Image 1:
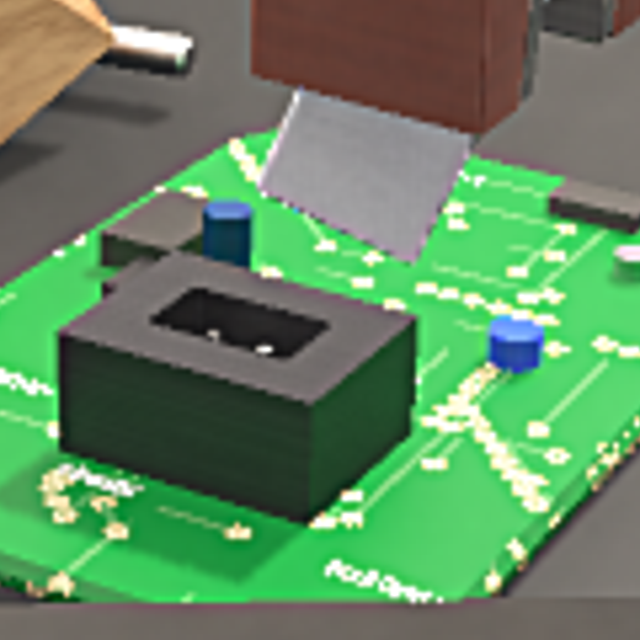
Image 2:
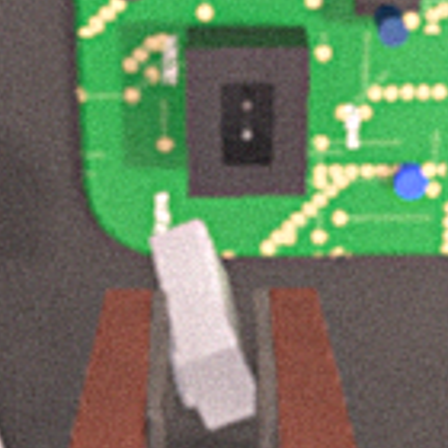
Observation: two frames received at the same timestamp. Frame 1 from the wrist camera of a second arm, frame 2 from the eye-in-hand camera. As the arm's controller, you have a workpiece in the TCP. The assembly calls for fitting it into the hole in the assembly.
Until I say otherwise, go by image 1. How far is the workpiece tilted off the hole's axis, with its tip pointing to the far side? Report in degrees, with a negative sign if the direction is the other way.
0
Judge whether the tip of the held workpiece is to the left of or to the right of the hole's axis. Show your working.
Tip at [341, 213], hole at [239, 322]
Gap along the axis ≈ 14.3 mm
Pushed straight in, it lands at [334, 408]
Its miss has a component of 96.8 px right
Scale that way ≈ 14.4 px/mm
Offset = 96.8 / 14.4 = 6.7 mm
Answer: right
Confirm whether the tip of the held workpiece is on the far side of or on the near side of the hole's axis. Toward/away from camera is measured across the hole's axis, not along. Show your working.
Image 1: tip at [341, 213], hole at [239, 322]
Image 2: tip at [187, 255], hole at [247, 124]
Let g be the gap along the axis, d the offset away from image 1's camera, and s the offset to the right in image 1
s ≈ 6.7 mm
In image 1 it looks 7.1 mm out along the axis: 0.9 g + 0.44 d - 0.01 s = 7.1
In image 2 it looks -8.7 mm across the axis (right is positive): 0.91 d + 0.42 s = -8.7
Solving: g = 14.1 mm, d = -12.7 mm
Answer: near side
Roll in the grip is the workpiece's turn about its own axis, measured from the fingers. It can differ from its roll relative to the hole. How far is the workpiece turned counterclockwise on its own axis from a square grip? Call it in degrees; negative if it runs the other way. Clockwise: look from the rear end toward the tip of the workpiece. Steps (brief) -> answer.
Across its tip, its midline runs from [261, 174] to [421, 251]
Square in the fingers, that would run from [269, 168] to [414, 258]
So it's rolled about 16° counterclockwise
Answer: 16
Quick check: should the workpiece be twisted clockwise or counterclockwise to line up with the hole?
clockwise
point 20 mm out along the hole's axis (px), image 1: [243, 55]
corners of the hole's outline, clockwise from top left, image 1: [143, 321], [194, 285], [334, 323], [286, 361]
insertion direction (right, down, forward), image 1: [-0.03, 0.85, 0.53]
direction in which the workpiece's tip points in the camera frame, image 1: [-0.40, 0.78, 0.48]
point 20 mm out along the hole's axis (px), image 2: [252, 185]
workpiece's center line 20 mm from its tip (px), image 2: [219, 376]
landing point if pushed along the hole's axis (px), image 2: [188, 209]
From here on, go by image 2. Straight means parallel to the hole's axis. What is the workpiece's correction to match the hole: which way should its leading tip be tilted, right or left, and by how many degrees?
Right, 10 degrees
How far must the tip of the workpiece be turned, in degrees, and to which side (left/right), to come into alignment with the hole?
10 degrees, right
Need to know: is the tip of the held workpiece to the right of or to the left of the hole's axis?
left
